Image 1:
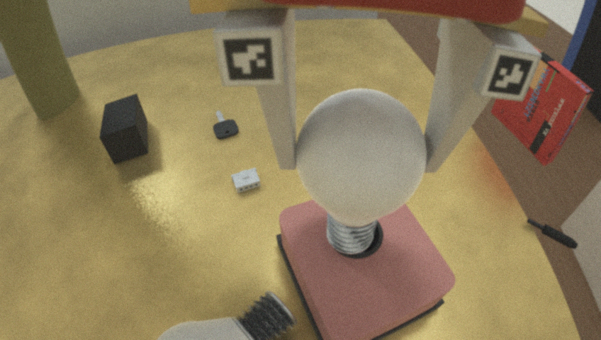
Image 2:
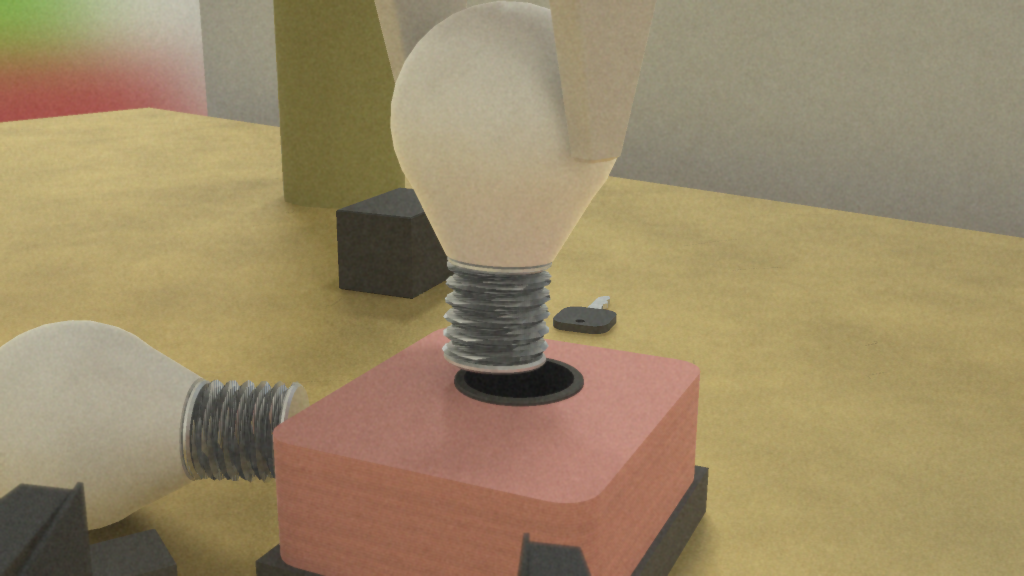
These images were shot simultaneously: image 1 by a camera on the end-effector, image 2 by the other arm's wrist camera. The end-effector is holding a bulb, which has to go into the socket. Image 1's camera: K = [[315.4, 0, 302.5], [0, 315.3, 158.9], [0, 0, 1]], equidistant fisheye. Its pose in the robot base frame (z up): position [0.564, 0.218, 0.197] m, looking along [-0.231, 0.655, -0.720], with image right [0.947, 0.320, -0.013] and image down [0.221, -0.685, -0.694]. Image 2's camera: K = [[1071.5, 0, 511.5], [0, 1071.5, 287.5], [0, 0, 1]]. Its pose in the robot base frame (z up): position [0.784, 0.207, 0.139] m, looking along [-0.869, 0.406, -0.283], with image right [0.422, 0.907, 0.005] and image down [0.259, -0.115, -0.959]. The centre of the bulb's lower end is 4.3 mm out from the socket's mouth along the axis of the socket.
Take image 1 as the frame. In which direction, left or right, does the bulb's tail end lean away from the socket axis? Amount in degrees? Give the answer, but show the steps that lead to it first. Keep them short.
Bottom at (349, 235)
50 mm back along its center line: (359, 168)
If it were straight, that would be at (361, 175)
The difference has a component of 4.0 px left
At about 2.34 px/mm, that's 4.0 / 2.34 = 1.7 mm
Its tail end leans asin(1.7 / 50) = 2° that way, so its bottom points right
So: left, 2 deg

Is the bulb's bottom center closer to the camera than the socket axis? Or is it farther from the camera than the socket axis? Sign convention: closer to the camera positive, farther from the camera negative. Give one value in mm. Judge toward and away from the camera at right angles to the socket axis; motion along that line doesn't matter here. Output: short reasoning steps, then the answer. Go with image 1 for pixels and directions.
Image 1: bottom at (349, 235), socket at (355, 232)
Image 2: bottom at (494, 359), socket at (519, 376)
Let g be the gap along the axis, d the offset away from image 1's camera, and s the offset to the right in image 1
s ≈ -3.1 mm
In image 1 it looks -2.2 mm out along the axis: 0.52 g + 0.85 d + 0.01 s = -2.2
In image 2 it looks 4.1 mm out along the axis: 0.93 g + 0.17 d - 0.32 s = 4.1
Solving: g = 4.3 mm, d = -5.2 mm
So: +5.2

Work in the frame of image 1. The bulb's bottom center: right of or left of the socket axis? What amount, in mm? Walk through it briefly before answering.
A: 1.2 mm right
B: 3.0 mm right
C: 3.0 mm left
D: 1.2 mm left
Bottom at (349, 235), socket at (355, 232)
Gap along the axis ≈ 4.3 mm
Pushed straight in, it lands at (348, 239)
Its miss has a component of 5.4 px left
Scale that way ≈ 1.78 px/mm
Offset = 5.4 / 1.78 = 3.0 mm
So: C

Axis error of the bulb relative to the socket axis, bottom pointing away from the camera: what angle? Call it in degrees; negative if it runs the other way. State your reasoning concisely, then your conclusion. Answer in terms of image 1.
Bottom at (349, 235)
50 mm back along its center line: (359, 168)
If it were straight, that would be at (361, 175)
The difference has a component of 6.2 px farther from the camera
At about 1.74 px/mm, that's 6.2 / 1.74 = 3.6 mm
Its tail end leans asin(3.6 / 50) = 4° that way, so its bottom points closer to the camera
So: -4
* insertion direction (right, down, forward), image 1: [0.01, 0.69, 0.72]
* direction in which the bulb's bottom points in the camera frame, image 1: [0.03, 0.75, 0.66]
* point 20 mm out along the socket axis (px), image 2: (519, 298)
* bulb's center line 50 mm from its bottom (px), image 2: (505, 155)
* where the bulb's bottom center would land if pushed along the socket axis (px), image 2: (494, 376)

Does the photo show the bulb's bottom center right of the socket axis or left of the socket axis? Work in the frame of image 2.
left
